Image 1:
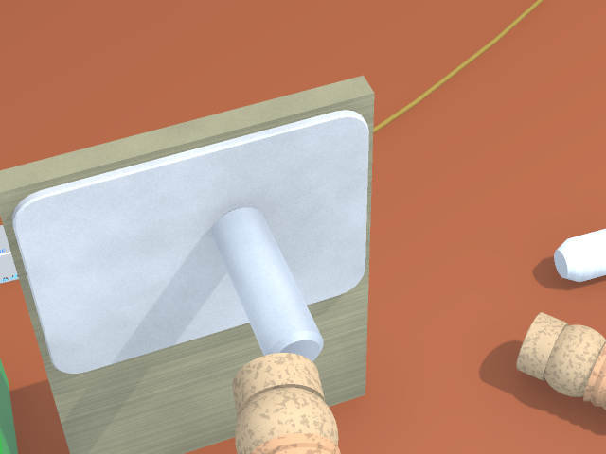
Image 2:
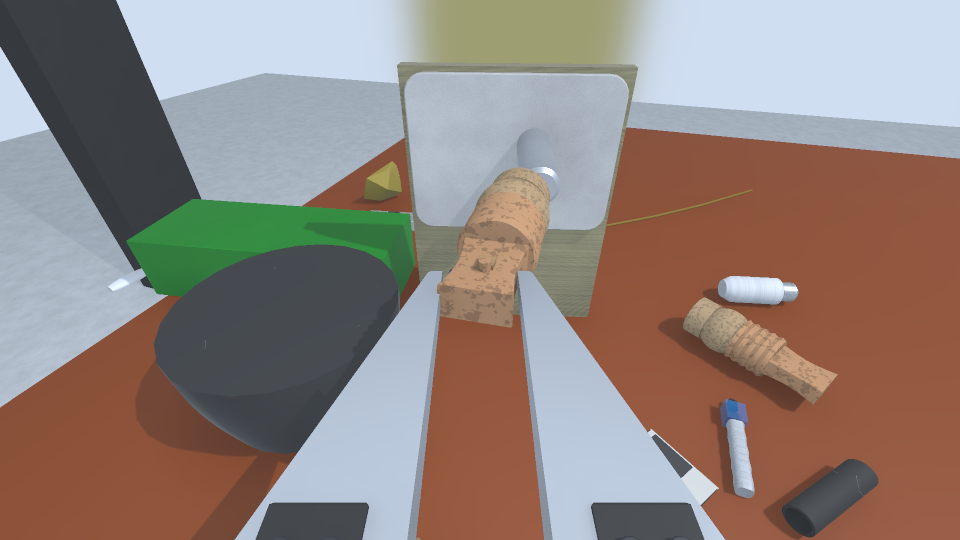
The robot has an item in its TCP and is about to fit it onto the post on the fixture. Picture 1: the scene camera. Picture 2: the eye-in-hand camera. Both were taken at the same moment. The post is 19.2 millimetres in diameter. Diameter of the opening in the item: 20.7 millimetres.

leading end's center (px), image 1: (275, 380)
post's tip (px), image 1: (297, 356)
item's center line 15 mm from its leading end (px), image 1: (283, 418)
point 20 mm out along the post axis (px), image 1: (320, 405)
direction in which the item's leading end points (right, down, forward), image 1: [-0.17, -0.69, 0.70]
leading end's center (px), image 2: (520, 196)
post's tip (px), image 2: (540, 188)
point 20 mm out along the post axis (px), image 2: (543, 208)
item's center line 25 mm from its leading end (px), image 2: (510, 220)
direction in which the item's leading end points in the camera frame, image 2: [0.24, -0.53, 0.82]
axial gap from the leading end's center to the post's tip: 5.0 mm
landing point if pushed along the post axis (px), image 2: (519, 191)
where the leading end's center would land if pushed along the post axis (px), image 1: (270, 368)
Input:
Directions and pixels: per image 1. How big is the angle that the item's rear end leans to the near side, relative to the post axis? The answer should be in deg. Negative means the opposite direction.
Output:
5
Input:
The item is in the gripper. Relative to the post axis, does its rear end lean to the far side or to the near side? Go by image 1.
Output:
near side
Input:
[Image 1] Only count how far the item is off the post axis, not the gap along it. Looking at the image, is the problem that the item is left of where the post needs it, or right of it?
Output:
It's left of it.
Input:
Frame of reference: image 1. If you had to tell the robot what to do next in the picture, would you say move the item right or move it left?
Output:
I'd say move it right.
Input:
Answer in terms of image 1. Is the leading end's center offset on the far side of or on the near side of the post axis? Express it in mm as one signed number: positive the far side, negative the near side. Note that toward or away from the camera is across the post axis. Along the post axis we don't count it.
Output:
0.0
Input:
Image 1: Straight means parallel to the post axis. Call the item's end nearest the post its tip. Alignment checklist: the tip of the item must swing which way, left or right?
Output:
left
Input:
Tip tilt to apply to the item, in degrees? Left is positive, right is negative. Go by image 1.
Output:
+10°
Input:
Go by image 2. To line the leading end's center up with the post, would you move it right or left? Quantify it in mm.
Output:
9.4 mm right
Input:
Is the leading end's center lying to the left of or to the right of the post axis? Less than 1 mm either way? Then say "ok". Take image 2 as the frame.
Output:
left
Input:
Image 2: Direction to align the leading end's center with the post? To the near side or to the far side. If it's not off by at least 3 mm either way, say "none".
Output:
none
